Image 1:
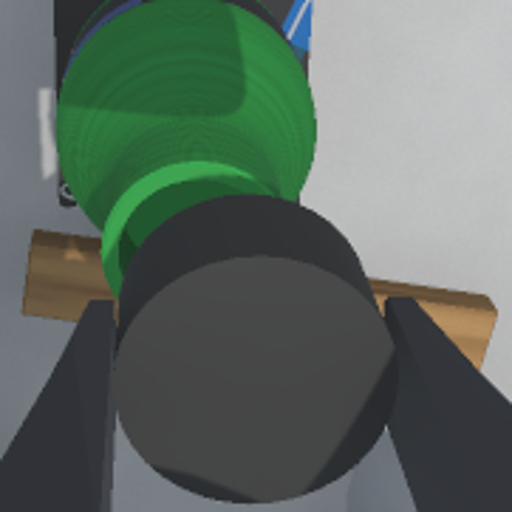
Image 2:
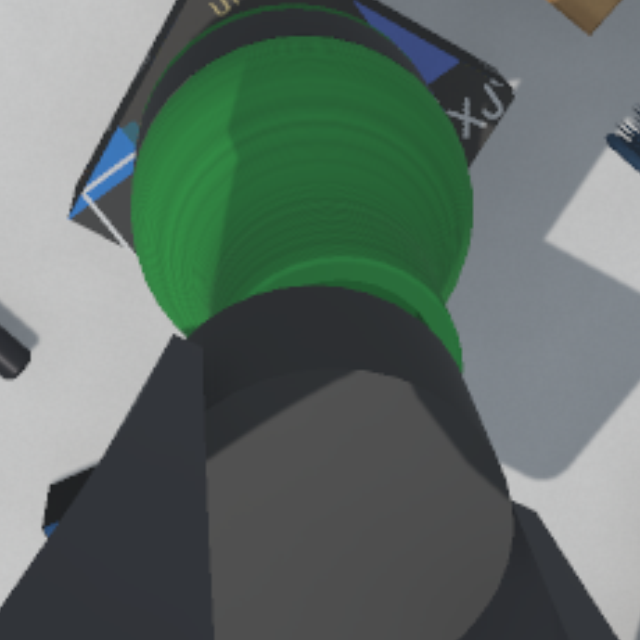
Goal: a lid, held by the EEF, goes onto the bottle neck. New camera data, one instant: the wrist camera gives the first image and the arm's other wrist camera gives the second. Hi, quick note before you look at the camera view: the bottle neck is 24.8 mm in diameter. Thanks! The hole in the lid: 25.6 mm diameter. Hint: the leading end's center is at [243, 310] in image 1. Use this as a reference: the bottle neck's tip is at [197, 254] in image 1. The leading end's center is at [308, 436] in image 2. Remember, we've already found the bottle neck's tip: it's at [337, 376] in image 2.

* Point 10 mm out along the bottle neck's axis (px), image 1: [200, 287]
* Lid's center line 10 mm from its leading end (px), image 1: [249, 352]
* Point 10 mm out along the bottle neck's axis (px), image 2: [347, 421]
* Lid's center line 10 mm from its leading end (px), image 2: [317, 492]
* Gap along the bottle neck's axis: 16.8 mm
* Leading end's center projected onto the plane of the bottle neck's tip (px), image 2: [295, 359]
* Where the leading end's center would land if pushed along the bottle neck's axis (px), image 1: [233, 251]
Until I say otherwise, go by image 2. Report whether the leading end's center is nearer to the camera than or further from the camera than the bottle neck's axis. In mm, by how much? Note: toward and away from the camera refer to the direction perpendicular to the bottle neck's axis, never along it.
2.7 mm nearer
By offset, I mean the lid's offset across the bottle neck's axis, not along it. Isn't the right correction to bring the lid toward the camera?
No
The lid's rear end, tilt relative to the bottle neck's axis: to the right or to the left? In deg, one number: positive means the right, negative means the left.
0
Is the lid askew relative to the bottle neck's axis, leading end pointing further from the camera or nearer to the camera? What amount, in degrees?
0°
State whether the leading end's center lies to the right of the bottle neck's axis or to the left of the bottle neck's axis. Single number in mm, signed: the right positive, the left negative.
-3.7
